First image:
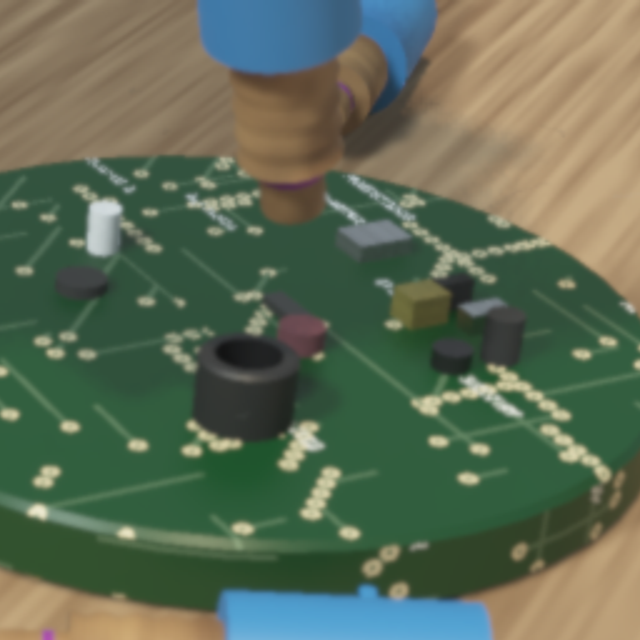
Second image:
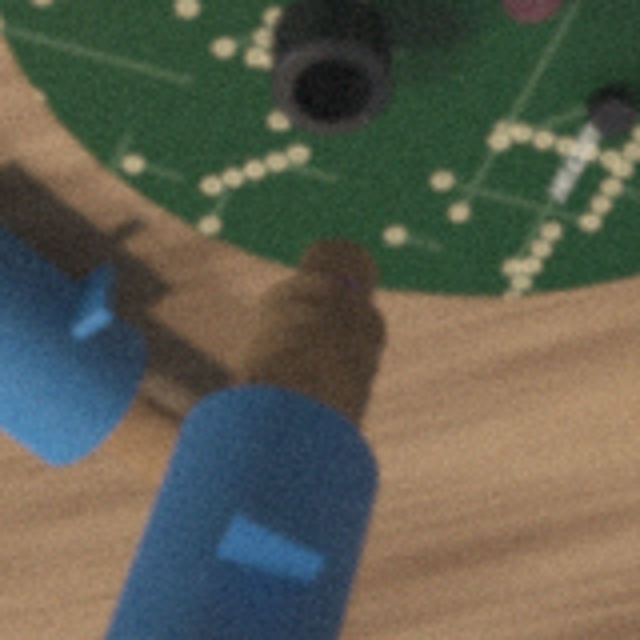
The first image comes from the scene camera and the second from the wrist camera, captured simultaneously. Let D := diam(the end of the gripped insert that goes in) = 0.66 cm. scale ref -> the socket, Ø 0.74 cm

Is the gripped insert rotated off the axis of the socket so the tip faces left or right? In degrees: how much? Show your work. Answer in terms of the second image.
Tip at [340, 267]
30 mm back along its center line: [246, 566]
If it were straight, that would be at [360, 574]
The difference has a component of 113.4 px left
At about 14.32 px/mm, that's 113.4 / 14.32 = 7.9 mm
Its tail end leans asin(7.9 / 30) = 15° that way, so its tip points right
Answer: 15 degrees right
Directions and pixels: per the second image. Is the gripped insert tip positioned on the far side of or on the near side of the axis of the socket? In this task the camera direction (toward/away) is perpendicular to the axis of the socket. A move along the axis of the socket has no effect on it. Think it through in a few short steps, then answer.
The second image: tip at [340, 267], socket at [332, 90]
The first image: tip at [293, 205], socket at [249, 354]
Let g be the gap along the axis, d the offset away from the second image's camera, and s the offset to the right in the second image
s ≈ -0.3 mm
In the second image it looks 14.2 mm out along the axis: 0.64 g + 0.77 d = 14.2
In the first image it looks 15.1 mm out along the axis: 0.89 g - 0.24 d + 0.38 s = 15.1
Solving: g = 18.0 mm, d = 3.5 mm
Answer: Far side
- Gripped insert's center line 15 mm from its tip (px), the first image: [284, 78]
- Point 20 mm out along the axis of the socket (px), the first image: [267, 176]
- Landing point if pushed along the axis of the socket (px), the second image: [331, 122]
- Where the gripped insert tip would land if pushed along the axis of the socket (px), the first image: [276, 365]
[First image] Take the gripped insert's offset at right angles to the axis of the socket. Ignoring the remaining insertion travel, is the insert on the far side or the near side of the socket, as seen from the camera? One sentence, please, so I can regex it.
It is on the near side.
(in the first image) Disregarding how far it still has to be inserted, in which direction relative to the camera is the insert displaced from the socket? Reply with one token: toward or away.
toward
